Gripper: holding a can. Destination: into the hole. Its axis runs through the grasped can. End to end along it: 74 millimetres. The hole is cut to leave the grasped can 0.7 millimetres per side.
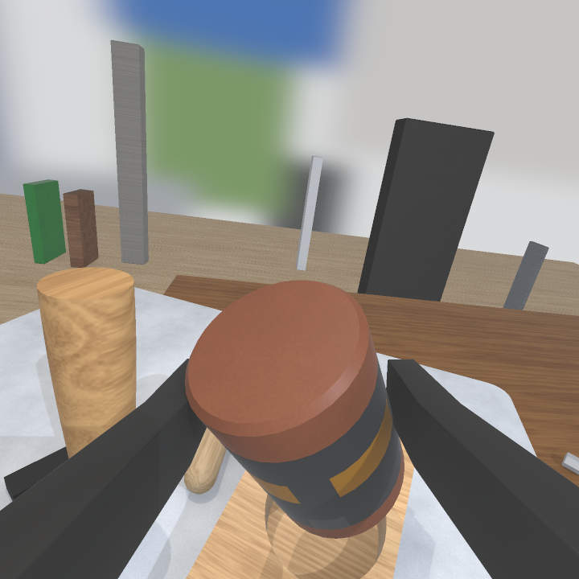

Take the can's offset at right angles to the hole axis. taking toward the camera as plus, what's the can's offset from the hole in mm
-5.9 mm
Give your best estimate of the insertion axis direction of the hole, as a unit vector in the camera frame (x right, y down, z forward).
[0.00, 0.78, 0.63]
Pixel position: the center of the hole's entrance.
(325, 510)
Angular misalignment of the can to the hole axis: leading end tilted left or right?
Right
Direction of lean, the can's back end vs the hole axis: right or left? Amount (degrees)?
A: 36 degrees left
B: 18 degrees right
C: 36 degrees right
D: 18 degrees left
D
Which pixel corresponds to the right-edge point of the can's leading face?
(399, 469)
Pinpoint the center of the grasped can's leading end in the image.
(336, 461)
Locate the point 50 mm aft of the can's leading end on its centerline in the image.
(297, 390)
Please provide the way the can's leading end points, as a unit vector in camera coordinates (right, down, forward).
[0.31, 0.74, 0.59]
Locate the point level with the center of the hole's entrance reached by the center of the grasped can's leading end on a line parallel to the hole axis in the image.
(330, 497)
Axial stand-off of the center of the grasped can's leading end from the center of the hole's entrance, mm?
34.6 mm
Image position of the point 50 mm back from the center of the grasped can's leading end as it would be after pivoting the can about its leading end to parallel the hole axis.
(349, 385)
